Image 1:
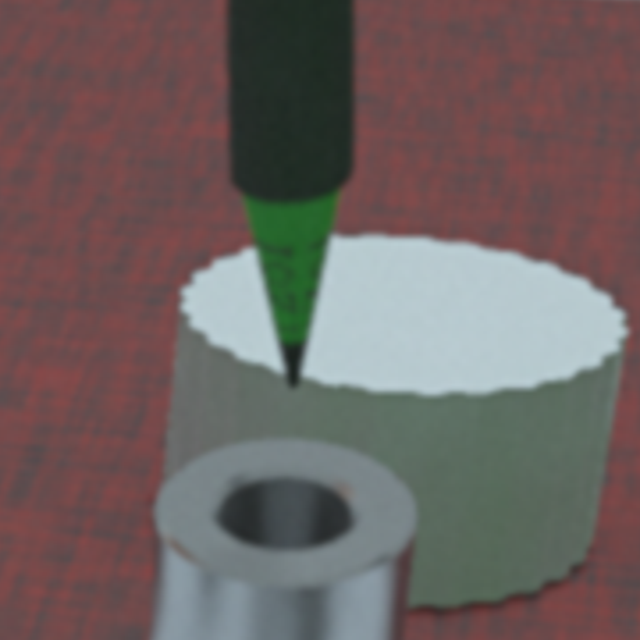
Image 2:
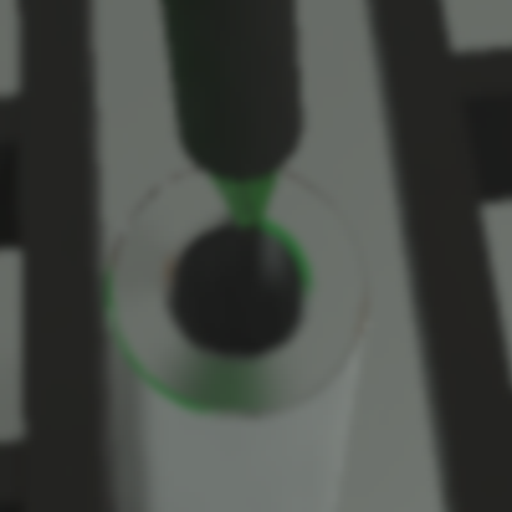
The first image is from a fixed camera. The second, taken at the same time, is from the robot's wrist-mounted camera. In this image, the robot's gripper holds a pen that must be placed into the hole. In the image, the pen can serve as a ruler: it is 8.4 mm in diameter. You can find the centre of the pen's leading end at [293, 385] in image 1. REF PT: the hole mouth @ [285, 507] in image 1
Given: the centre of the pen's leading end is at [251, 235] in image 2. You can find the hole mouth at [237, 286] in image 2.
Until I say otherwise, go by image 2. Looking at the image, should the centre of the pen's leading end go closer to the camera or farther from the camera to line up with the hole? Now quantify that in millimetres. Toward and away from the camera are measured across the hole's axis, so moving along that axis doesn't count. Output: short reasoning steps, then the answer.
Image 2: leading end at [251, 235], hole at [237, 286]
Image 1: leading end at [293, 385], hole at [285, 507]
Let g be the gap along the axis, d the offset away from image 2's camera, and s the offset to the right in image 2
s ≈ 0.7 mm
In image 2 it looks 3.5 mm out along the axis: 0.32 g + 0.95 d = 3.5
In image 1 it looks 8.8 mm out along the axis: 0.82 g + 0.09 d + 0.57 s = 8.8
Solving: g = 10.2 mm, d = 0.2 mm
Final answer: 0.2 mm closer

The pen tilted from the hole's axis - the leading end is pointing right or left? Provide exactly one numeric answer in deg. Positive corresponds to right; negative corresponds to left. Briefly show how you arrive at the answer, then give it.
Leading end at [251, 235]
30 mm back along its center line: [232, 43]
If it were straight, that would be at [263, 68]
The difference has a component of 33.2 px left
At about 15.91 px/mm, that's 33.2 / 15.91 = 2.1 mm
Its back end leans asin(2.1 / 30) = 4° that way, so its leading end points right
Final answer: +4

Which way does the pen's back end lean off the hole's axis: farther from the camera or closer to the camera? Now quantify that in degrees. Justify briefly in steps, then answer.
If it were straight, the pen would be seen about 20° from end-on
It's seen about 23° from end-on
Its back end leans 23 - 20 = 3° farther from the camera, so its leading end points closer to the camera
Final answer: 3° farther

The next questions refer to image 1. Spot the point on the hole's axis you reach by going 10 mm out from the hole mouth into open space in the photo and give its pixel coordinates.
[293, 394]

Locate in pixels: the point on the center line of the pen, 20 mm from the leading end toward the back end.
[291, 149]

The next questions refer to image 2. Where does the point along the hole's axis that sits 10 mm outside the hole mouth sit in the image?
[240, 238]

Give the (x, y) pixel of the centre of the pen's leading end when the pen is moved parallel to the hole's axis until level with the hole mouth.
[247, 284]

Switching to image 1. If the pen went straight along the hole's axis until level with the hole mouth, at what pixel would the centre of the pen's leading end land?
[285, 502]
